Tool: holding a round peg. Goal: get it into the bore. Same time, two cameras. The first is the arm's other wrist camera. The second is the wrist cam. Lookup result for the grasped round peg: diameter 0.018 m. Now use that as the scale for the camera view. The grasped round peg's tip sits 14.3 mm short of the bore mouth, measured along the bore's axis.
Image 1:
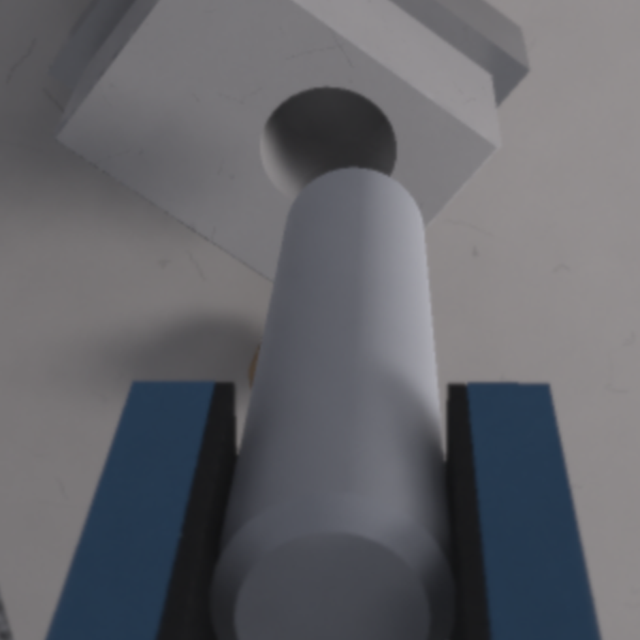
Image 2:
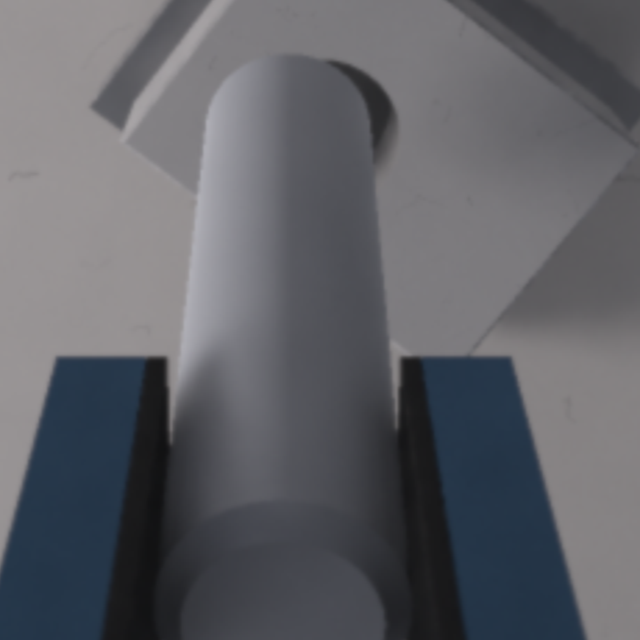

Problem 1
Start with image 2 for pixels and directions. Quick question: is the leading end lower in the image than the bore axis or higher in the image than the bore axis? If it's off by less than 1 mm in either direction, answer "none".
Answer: Higher
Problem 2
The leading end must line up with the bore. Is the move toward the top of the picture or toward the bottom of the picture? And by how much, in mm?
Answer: 5 mm down
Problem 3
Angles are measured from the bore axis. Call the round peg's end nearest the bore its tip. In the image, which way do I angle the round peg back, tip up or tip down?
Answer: Tip down
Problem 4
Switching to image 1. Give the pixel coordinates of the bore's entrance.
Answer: (328,149)
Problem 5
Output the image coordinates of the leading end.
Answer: (354,229)
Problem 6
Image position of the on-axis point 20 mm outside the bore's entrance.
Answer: (322,218)
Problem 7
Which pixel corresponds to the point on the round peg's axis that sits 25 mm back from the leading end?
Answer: (350,298)
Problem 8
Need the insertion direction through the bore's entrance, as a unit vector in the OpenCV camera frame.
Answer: [0.00, -0.43, 0.90]
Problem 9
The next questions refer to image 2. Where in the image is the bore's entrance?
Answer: (320,138)
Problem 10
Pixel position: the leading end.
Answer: (288,123)
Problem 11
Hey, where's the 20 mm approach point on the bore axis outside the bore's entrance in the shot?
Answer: (324,176)
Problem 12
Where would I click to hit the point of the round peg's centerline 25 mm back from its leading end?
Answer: (287,220)
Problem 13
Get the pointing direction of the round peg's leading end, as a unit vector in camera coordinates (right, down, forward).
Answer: [0.01, -0.42, 0.91]
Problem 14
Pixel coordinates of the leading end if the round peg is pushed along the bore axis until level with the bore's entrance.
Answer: (287,99)
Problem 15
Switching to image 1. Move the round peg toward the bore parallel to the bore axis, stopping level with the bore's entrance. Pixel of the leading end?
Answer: (357,180)
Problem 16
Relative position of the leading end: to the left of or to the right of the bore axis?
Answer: Right
